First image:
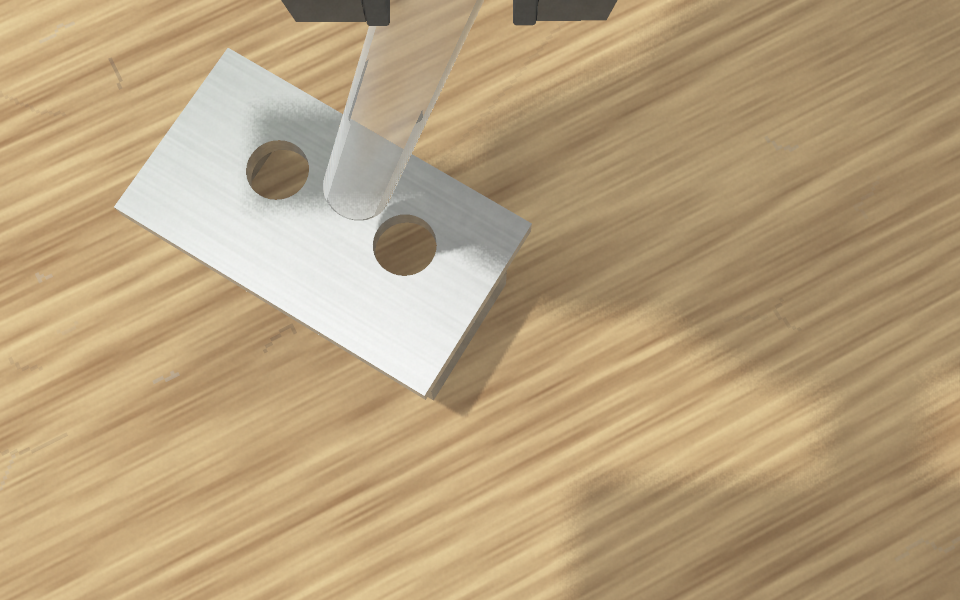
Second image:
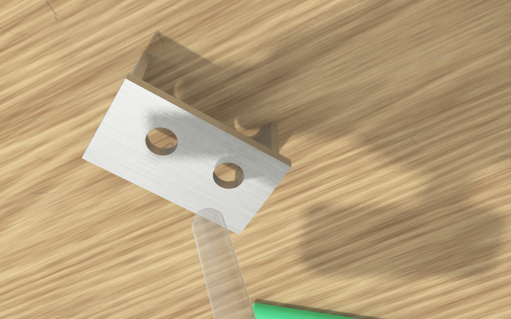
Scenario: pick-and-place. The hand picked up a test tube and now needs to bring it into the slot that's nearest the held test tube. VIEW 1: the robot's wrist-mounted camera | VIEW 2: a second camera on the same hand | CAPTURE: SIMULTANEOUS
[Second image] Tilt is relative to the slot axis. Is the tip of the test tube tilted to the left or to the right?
The tip is tilted to the left.
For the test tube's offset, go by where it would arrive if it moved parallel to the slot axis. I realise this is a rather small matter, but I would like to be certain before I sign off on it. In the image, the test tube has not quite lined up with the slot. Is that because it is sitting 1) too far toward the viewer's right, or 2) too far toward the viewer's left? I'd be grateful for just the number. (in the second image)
2
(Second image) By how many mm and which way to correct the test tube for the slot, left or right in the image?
5 mm right
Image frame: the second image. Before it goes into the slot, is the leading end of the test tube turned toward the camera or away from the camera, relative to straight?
away
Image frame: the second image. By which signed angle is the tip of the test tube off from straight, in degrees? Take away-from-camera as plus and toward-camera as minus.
+3°
